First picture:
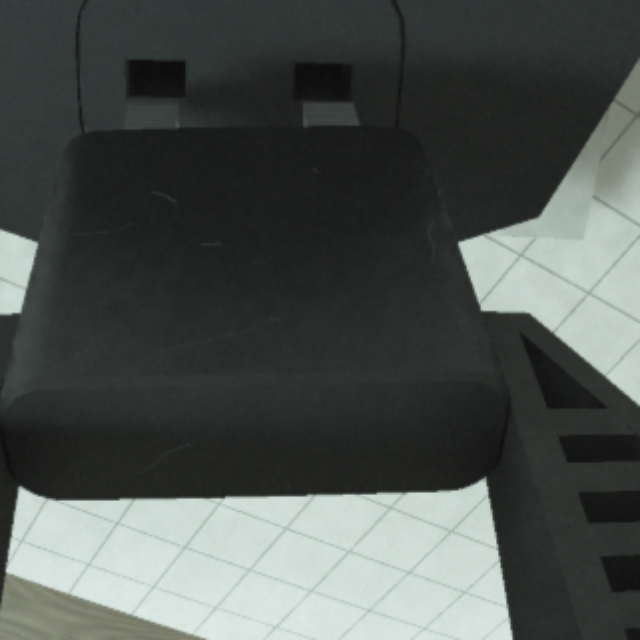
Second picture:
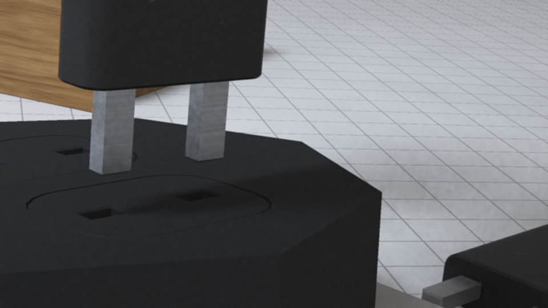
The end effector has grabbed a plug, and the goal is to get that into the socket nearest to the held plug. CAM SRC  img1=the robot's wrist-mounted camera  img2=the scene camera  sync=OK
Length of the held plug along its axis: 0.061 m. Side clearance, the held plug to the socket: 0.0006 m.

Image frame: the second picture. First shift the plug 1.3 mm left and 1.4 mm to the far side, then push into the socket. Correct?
Not yet. Tilt the plug's back end 2.7° left, pivoting on its tip. Then make that move, and push it straight in.
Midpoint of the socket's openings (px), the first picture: (239, 80)
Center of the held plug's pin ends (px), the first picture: (240, 116)
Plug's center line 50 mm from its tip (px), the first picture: (251, 357)
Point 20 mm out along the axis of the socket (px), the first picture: (238, 139)
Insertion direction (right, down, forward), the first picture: [-0.02, -0.61, 0.79]
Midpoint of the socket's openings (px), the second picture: (150, 203)
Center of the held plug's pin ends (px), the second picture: (158, 165)
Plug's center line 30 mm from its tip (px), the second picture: (169, 5)
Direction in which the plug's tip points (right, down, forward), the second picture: [-0.09, 0.97, 0.25]
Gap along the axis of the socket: 7.8 mm
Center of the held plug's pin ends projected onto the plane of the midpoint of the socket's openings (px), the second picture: (158, 205)
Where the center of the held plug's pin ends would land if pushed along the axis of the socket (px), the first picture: (241, 94)
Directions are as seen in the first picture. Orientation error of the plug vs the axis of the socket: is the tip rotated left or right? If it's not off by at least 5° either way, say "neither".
neither
